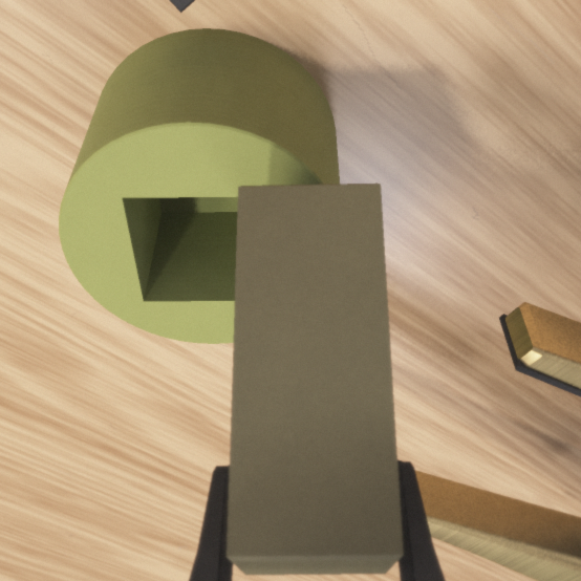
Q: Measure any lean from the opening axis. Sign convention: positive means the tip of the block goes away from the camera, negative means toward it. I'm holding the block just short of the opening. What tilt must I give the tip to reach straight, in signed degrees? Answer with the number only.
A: 22
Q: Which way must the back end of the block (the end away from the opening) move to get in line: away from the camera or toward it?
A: Toward it
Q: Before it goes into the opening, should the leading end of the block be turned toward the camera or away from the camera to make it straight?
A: away
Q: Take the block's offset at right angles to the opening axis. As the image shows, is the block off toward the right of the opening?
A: Yes
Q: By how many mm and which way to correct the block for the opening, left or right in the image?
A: 22.0 mm left
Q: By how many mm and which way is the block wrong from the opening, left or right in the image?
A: 22.0 mm right
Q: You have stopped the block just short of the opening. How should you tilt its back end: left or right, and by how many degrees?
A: Left, 2°
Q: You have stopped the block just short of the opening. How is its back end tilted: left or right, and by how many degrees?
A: Right, 2°
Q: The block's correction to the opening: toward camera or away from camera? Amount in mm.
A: Away from camera, 20.9 mm.
